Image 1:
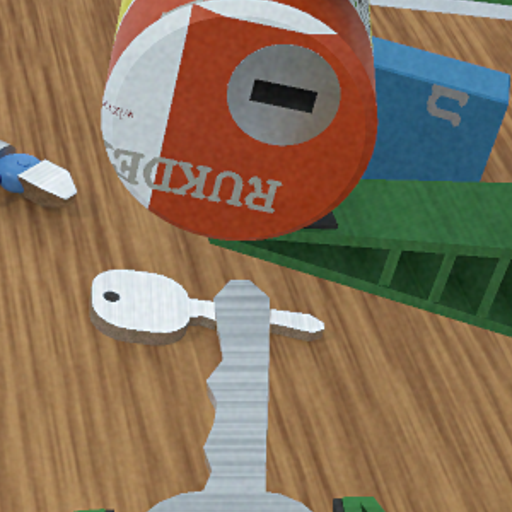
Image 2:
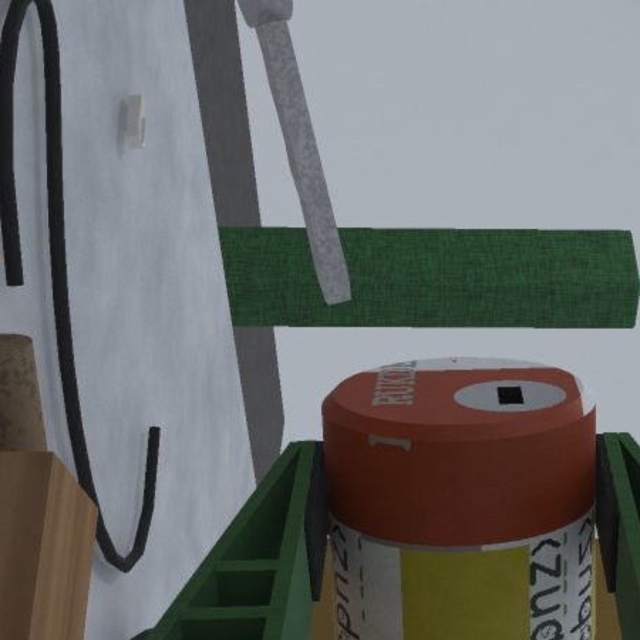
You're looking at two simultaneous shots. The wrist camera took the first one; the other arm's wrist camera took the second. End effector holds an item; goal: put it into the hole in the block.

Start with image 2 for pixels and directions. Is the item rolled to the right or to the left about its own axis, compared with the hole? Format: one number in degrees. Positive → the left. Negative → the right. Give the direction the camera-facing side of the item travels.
-15
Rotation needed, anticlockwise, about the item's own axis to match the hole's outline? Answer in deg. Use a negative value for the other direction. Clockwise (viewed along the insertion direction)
-15
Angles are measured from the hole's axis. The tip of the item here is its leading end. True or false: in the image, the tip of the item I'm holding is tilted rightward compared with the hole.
True
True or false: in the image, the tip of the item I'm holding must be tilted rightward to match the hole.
False
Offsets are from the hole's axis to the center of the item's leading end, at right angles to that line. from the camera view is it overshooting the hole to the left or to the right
to the left
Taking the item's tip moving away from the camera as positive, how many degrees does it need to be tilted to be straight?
-2°
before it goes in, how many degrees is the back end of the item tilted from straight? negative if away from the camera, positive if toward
+2°
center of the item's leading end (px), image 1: (240, 287)
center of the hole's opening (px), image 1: (283, 96)
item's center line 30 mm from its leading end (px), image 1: (231, 490)
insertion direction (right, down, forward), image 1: [0.05, -0.67, 0.74]
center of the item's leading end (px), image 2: (338, 300)
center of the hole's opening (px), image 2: (510, 395)
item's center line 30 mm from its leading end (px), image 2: (273, 36)
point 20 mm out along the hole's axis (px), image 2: (507, 227)
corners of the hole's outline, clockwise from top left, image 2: (496, 387), (520, 386), (524, 404), (499, 404)
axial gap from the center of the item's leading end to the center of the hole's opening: 11.9 mm
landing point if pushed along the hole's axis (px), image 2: (343, 399)
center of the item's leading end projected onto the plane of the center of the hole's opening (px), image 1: (243, 231)
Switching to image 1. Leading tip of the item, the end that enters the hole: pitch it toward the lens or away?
Away
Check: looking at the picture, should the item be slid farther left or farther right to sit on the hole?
Farther right
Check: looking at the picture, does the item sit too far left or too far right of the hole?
Too far left
